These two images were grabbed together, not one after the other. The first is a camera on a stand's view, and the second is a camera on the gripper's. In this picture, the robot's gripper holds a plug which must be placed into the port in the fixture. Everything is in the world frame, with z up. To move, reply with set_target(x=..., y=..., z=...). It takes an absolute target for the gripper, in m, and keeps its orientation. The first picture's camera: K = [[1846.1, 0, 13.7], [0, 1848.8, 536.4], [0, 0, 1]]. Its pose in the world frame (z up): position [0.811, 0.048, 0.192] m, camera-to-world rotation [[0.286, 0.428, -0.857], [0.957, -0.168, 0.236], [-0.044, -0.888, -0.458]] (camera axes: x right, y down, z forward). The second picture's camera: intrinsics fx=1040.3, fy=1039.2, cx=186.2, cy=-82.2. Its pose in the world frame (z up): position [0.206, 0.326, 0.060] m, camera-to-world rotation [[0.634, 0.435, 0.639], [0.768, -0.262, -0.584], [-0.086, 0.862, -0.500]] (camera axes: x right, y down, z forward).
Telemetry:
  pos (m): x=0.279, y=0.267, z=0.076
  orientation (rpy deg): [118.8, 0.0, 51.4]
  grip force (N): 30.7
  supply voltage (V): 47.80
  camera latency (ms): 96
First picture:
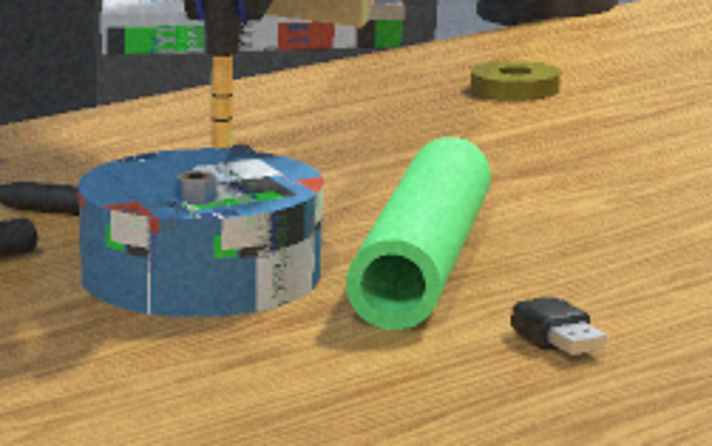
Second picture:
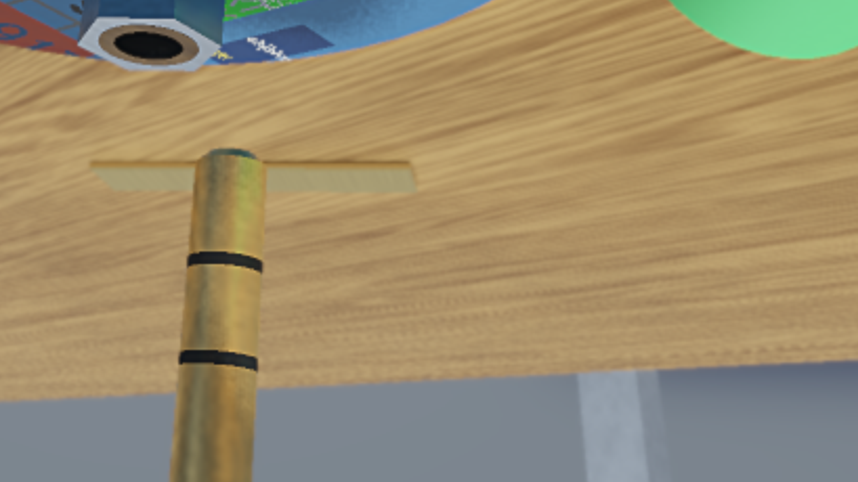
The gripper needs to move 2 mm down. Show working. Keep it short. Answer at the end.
Now at x=0.279, y=0.267, z=0.076
Move by x=0.000, y=0.000, z=-0.002
x: 0.279 + 0.000 = 0.279
y: 0.267 + 0.000 = 0.267
z: 0.076 - 0.002 = 0.074
=> set_target(x=0.279, y=0.267, z=0.074)
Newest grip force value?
30.7 N
